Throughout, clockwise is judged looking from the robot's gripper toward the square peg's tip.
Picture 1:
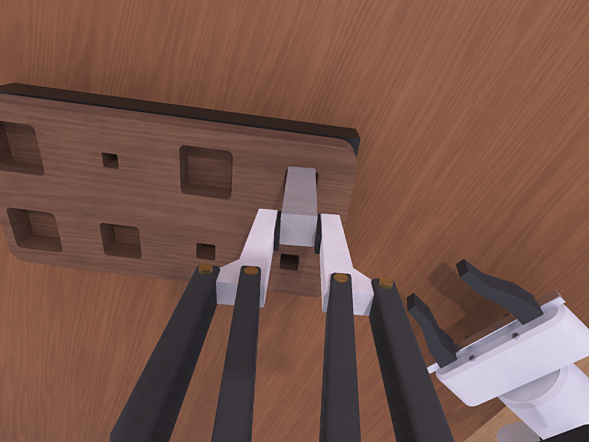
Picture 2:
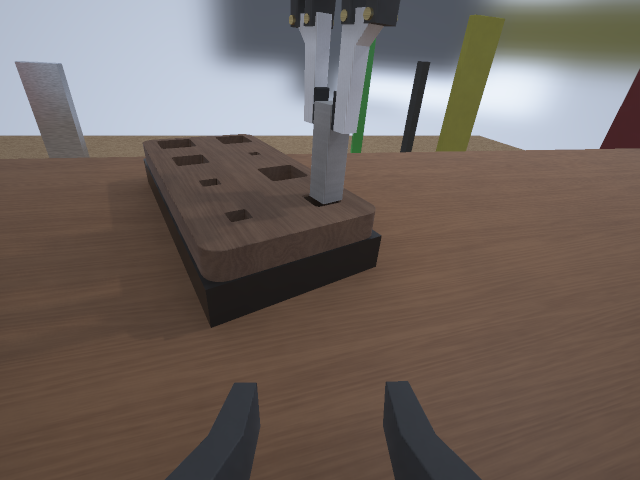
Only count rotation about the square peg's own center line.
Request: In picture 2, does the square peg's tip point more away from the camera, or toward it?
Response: away
